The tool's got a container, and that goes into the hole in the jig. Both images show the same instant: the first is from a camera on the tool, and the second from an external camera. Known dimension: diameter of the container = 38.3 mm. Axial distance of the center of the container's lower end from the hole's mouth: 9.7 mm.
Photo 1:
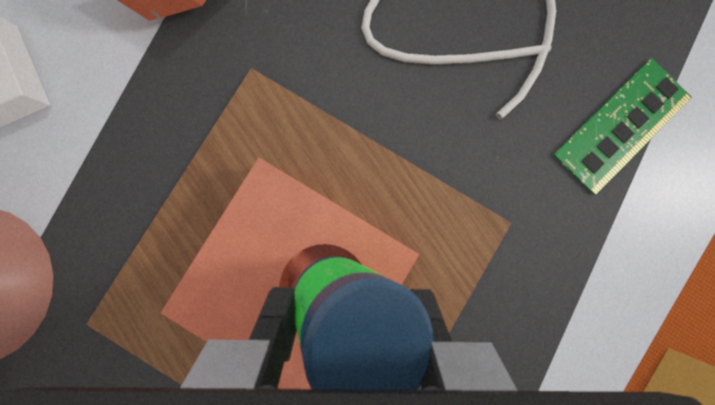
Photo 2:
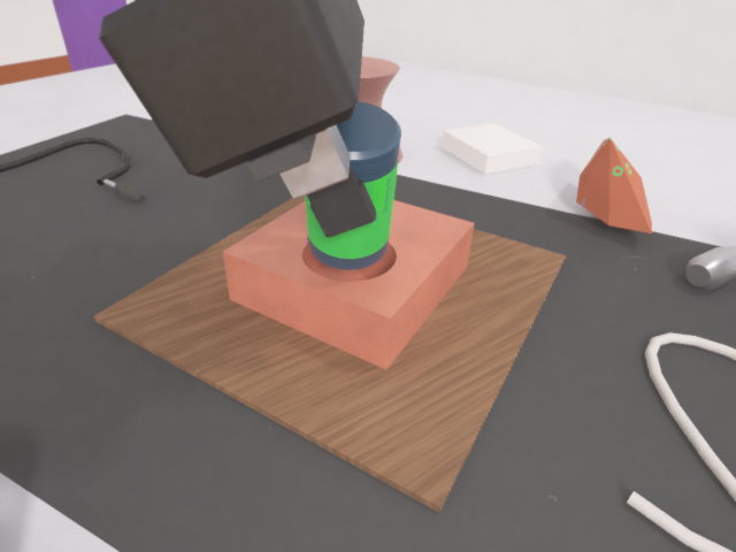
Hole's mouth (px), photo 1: [324, 289]
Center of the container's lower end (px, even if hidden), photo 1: [332, 295]
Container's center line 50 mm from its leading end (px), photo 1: [360, 331]
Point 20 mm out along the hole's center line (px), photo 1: [319, 300]
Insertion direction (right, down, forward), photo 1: [0.00, 0.06, 1.00]
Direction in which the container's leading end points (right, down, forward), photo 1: [-0.26, 0.07, 0.96]
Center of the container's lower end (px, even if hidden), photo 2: [348, 242]
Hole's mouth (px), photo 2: [349, 254]
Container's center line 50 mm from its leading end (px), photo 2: [351, 155]
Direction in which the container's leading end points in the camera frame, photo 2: [-0.04, 0.65, 0.76]
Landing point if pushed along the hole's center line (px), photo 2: [348, 259]
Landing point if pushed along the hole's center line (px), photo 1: [334, 290]

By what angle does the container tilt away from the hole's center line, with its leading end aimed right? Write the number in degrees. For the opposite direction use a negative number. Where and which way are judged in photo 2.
-1

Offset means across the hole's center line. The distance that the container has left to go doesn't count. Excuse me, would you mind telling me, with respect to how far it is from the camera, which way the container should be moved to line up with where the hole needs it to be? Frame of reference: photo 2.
Farther from the camera

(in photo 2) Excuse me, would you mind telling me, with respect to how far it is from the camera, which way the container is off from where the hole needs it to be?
Too near the camera

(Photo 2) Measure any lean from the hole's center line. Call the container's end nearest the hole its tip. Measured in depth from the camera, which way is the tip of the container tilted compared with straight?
Away from the camera
